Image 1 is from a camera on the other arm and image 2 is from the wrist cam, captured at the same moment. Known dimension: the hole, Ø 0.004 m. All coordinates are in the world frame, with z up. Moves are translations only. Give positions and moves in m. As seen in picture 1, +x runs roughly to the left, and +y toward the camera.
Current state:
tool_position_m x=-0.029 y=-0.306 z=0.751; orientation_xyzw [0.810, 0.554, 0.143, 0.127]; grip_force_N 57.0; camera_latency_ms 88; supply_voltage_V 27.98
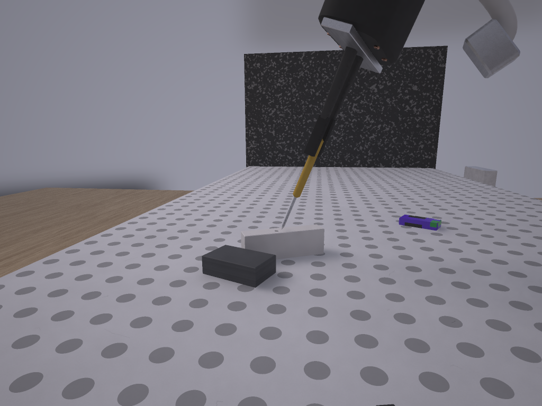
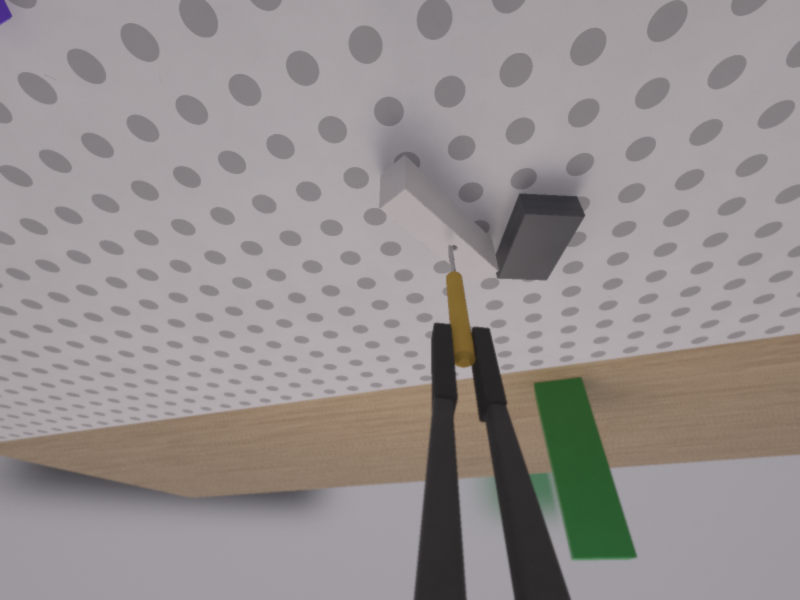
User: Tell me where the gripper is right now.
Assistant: x=-0.029 y=-0.306 z=0.751
